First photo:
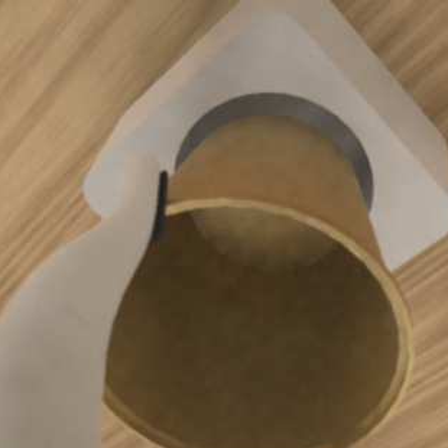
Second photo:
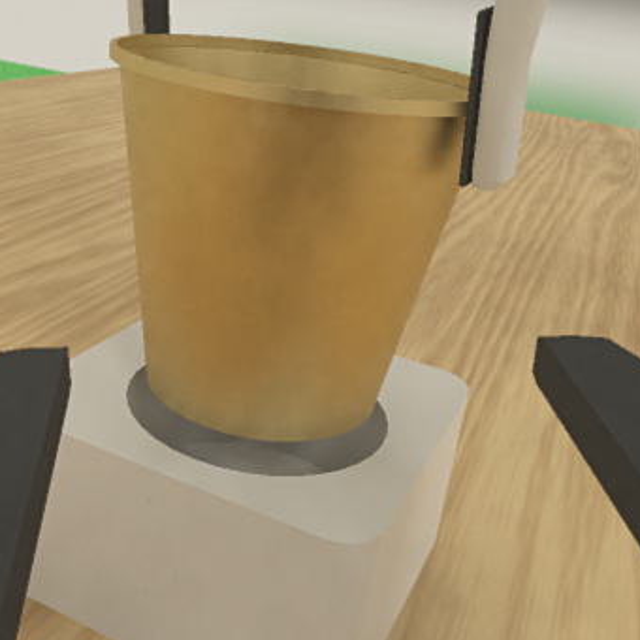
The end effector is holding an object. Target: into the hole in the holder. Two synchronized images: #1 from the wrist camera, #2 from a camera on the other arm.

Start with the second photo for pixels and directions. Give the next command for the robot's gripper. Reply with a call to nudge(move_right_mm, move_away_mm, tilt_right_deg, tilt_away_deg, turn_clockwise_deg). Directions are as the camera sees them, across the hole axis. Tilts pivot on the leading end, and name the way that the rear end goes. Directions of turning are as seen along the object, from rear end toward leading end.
nudge(0.0, 0.0, 0, 0, 0)
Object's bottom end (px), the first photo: [270, 198]
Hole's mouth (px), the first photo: [272, 189]
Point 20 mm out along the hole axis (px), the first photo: [263, 234]
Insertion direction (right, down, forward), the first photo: [0.10, -0.63, 0.77]
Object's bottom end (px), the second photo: [260, 381]
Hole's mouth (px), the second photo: [257, 402]
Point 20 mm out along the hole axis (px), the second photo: [272, 297]
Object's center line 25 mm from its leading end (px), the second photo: [279, 246]
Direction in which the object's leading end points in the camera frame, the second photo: [-0.12, 0.94, 0.31]
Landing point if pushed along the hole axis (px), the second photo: [257, 402]
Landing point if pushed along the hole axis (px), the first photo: [272, 189]
